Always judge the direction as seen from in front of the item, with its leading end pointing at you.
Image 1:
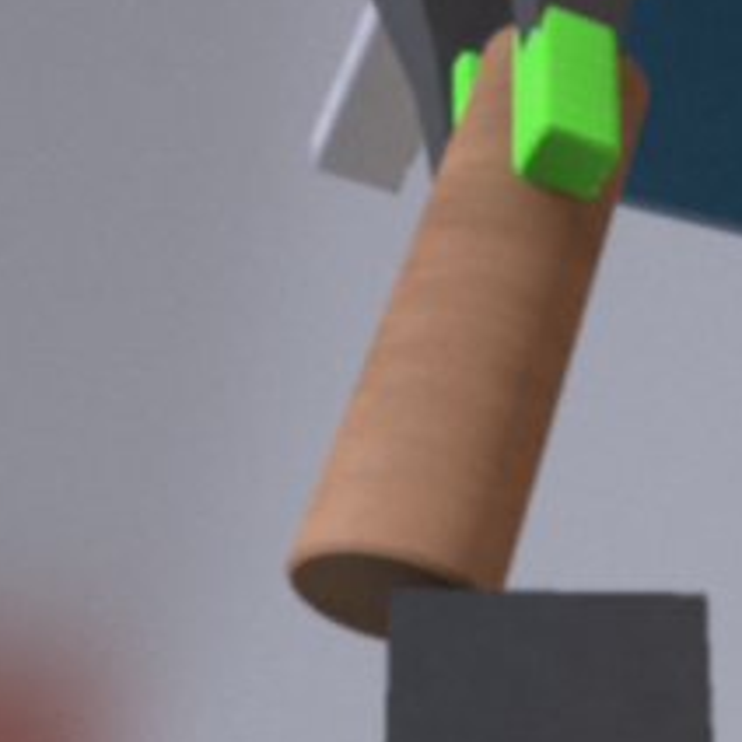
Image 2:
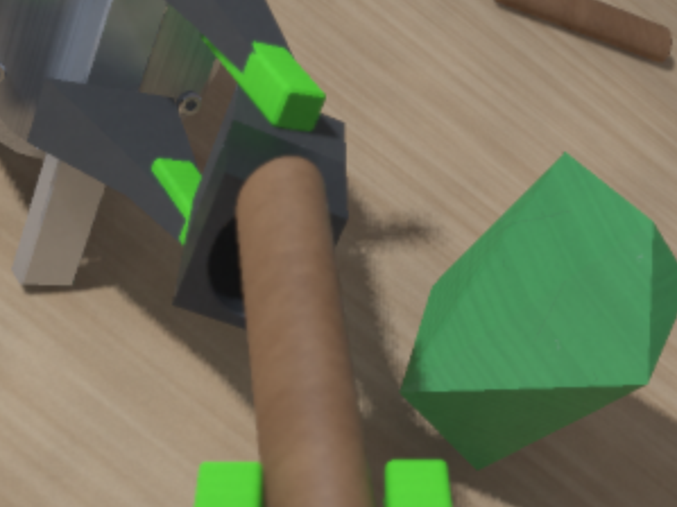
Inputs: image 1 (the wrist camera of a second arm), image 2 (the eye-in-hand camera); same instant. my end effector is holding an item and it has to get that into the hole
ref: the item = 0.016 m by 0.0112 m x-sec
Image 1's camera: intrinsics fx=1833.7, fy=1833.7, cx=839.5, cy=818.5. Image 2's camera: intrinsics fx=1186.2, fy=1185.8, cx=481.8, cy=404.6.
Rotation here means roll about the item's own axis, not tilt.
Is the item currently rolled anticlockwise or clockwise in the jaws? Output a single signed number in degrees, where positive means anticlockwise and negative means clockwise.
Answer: 19

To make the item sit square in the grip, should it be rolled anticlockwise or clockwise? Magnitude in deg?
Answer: 19 deg clockwise
